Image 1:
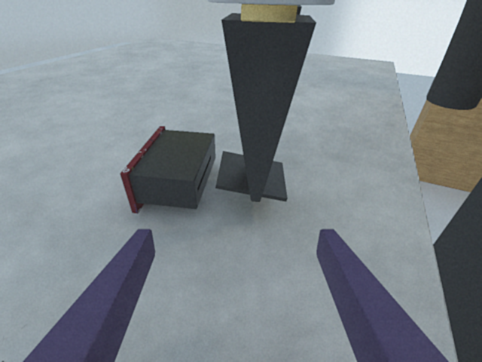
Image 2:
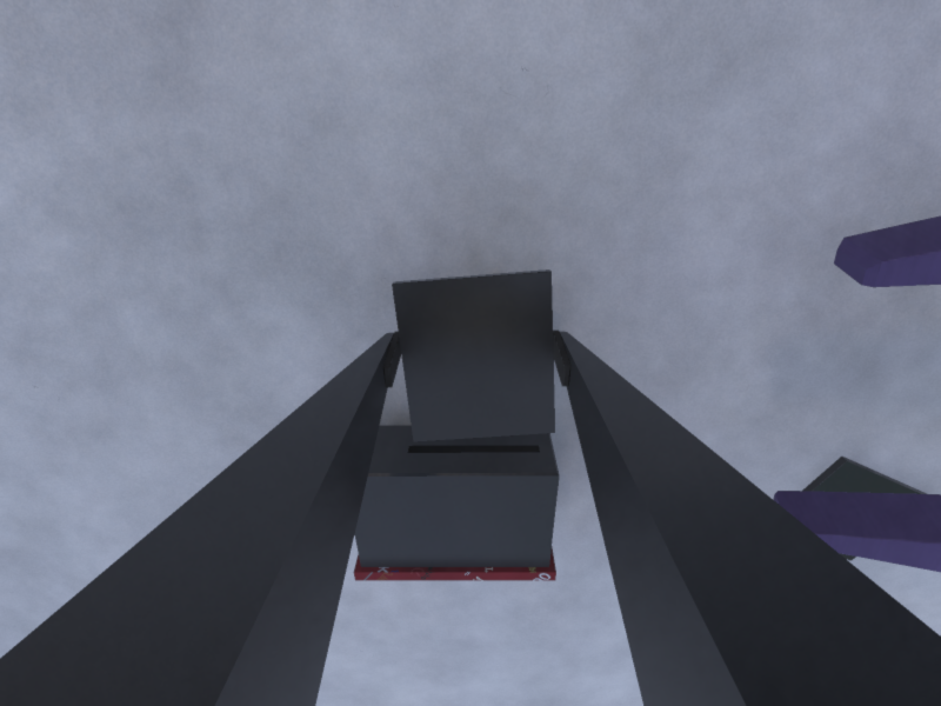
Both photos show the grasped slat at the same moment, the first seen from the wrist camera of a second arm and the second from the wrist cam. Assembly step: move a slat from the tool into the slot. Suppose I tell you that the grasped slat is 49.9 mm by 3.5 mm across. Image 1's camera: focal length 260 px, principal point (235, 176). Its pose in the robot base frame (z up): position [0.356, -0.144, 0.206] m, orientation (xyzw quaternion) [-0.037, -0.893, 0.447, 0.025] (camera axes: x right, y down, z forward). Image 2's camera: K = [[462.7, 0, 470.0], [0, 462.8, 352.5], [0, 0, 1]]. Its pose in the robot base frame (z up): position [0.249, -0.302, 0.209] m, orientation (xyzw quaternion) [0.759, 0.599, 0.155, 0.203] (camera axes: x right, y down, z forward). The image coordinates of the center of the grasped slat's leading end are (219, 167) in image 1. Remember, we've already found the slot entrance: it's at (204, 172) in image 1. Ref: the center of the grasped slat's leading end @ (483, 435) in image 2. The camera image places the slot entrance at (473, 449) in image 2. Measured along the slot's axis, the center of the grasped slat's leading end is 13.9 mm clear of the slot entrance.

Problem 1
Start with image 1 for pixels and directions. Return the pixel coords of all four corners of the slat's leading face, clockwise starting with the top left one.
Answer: (222, 150), (222, 153), (215, 188), (215, 184)

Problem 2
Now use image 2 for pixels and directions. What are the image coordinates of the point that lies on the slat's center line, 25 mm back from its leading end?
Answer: (478, 369)

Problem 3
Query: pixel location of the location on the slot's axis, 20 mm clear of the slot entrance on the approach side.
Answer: (473, 406)

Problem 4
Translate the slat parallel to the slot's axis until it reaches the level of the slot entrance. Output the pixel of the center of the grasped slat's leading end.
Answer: (483, 464)

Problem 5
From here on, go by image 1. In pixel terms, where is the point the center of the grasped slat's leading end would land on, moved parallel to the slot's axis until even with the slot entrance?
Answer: (203, 166)

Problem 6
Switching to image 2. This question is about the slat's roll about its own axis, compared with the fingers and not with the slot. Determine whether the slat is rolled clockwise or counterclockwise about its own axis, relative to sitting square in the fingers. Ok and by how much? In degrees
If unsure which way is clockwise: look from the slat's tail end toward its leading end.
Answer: 0.4 degrees clockwise

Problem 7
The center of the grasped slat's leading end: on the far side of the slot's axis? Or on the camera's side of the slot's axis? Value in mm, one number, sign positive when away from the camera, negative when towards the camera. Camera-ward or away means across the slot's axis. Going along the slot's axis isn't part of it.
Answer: -9

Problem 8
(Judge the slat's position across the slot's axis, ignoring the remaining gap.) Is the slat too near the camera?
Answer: Yes

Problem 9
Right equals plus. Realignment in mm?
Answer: -4 mm

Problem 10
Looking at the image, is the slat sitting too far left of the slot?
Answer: No

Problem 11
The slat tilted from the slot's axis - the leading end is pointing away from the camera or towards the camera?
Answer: Towards

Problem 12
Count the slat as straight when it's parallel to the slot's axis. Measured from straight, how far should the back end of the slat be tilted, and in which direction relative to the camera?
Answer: 10.3°, toward the camera

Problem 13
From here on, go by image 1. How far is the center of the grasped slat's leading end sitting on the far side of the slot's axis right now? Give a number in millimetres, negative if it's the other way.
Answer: -8
